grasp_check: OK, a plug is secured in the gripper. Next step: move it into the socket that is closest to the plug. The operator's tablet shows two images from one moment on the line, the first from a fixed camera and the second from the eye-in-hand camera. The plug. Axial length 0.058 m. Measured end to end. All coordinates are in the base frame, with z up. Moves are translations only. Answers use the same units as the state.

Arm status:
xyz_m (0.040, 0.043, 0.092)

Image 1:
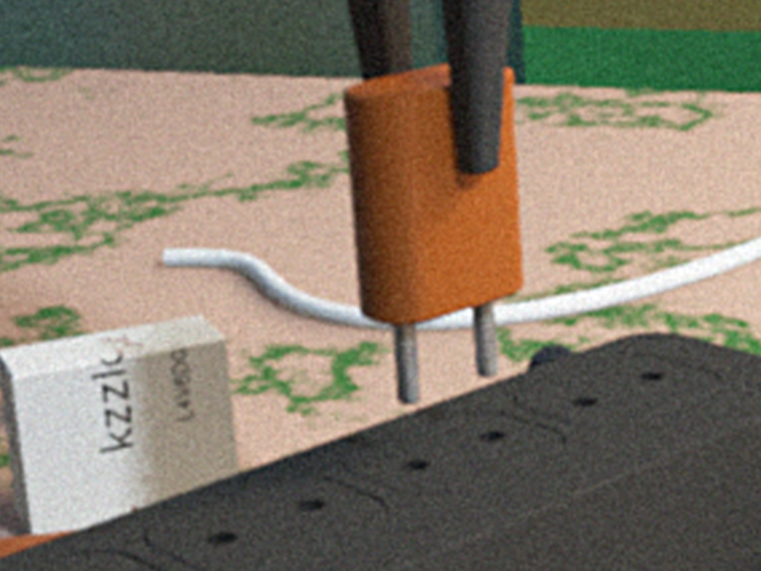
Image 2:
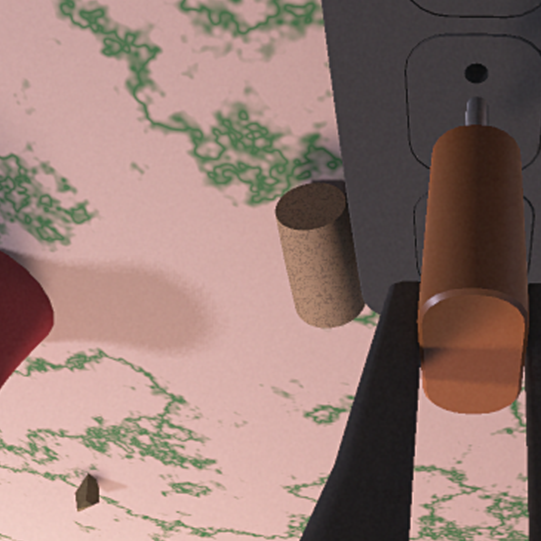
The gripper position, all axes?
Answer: (0.040, 0.043, 0.092)
